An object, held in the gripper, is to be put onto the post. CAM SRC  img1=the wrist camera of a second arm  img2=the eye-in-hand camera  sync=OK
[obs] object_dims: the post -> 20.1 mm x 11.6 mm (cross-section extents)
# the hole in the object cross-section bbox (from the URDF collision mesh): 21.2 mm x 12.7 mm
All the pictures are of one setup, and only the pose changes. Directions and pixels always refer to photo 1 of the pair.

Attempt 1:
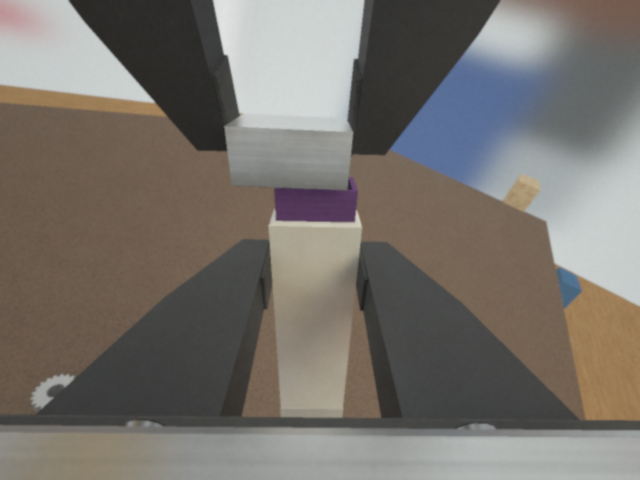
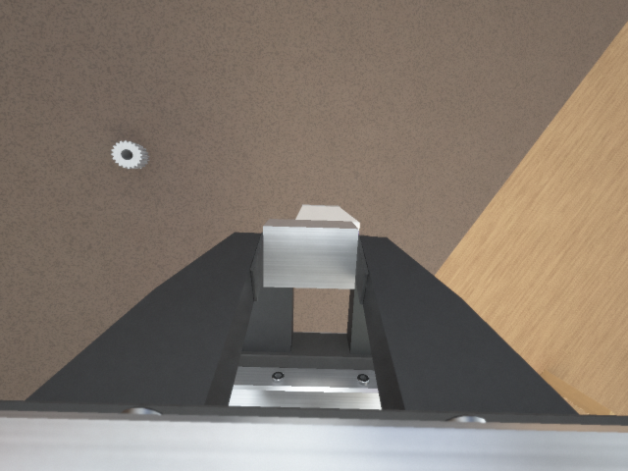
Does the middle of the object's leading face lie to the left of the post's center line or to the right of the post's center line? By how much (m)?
left, 0.006 m
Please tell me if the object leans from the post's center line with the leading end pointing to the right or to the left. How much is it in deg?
left, 1 deg

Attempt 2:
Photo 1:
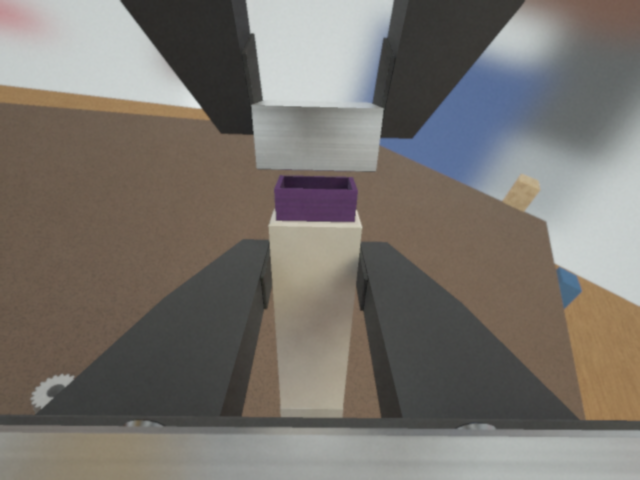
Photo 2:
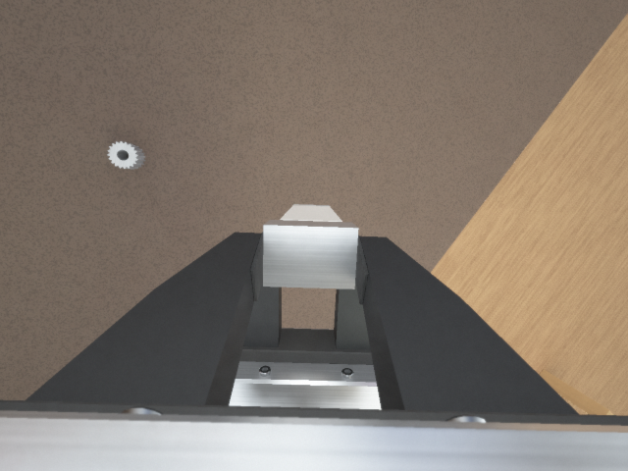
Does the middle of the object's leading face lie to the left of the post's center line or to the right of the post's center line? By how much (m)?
0.000 m
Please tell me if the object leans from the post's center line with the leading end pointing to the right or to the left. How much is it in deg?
0 deg

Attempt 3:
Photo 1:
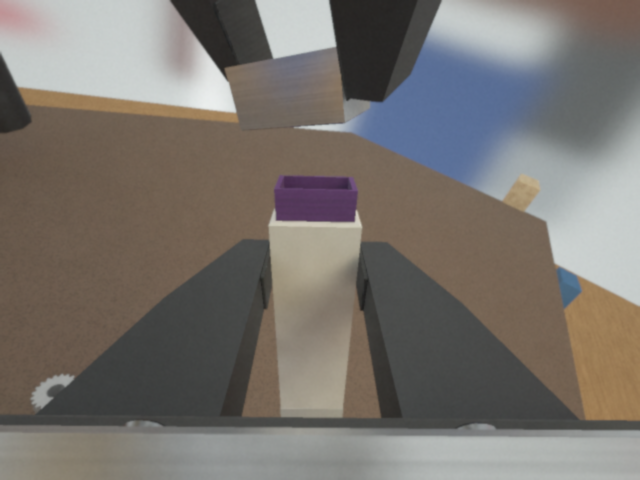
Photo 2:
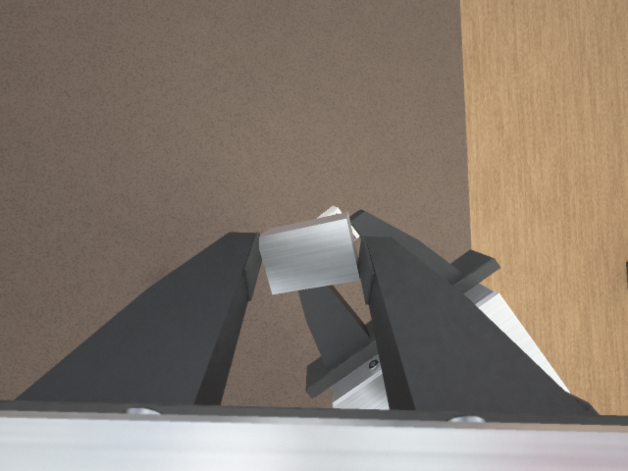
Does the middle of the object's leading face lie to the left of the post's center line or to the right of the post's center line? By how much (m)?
left, 0.003 m
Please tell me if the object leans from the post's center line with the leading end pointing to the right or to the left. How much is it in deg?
right, 9 deg

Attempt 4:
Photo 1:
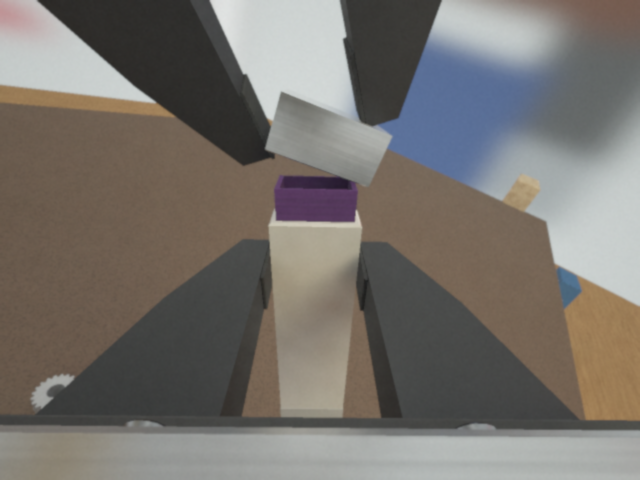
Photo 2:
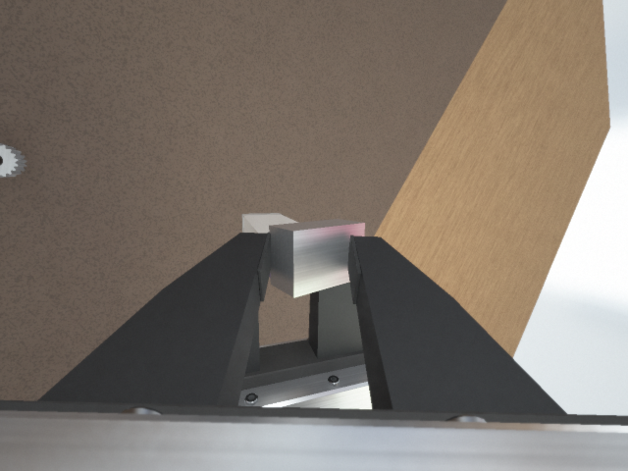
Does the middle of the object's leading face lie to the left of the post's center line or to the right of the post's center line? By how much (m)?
0.000 m
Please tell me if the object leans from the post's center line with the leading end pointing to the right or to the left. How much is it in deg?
left, 19 deg

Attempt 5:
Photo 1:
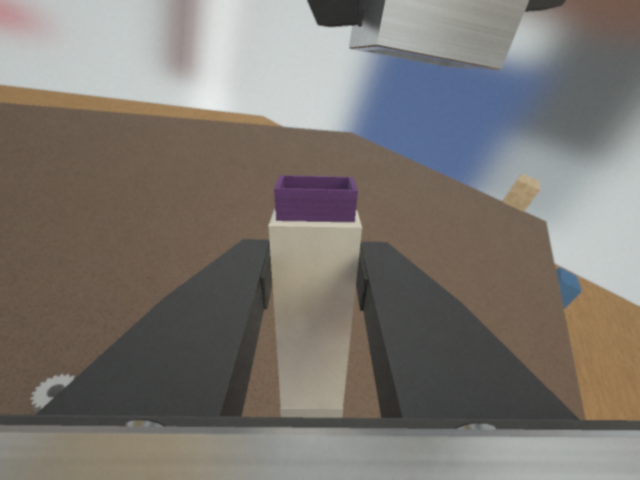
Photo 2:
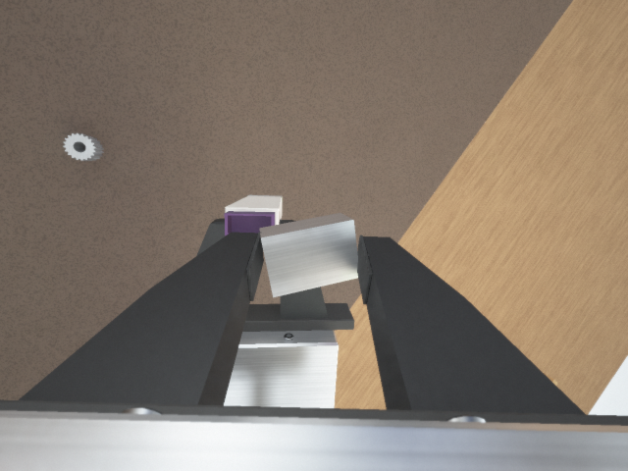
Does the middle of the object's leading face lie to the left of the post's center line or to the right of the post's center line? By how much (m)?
right, 0.021 m
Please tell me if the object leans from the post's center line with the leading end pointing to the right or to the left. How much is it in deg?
left, 7 deg

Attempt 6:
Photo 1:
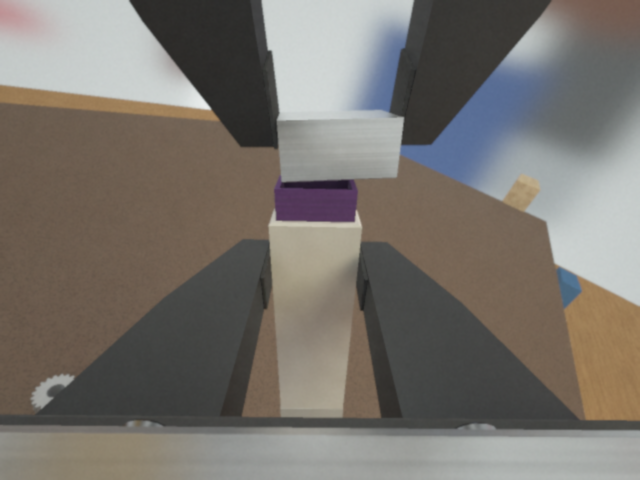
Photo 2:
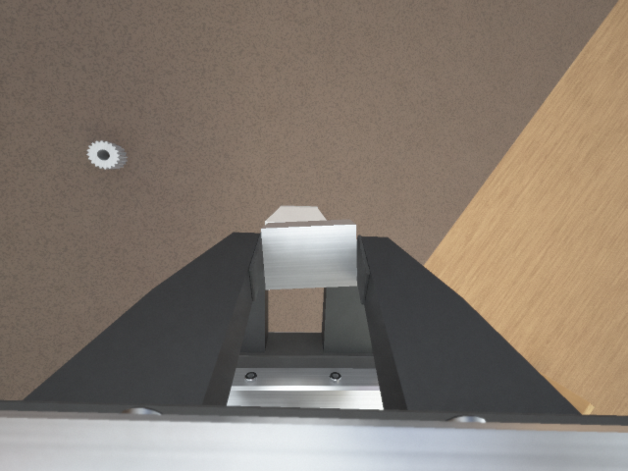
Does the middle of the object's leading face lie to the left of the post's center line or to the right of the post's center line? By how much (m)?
right, 0.005 m
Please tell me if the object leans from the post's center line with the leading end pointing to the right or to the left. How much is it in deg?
right, 2 deg
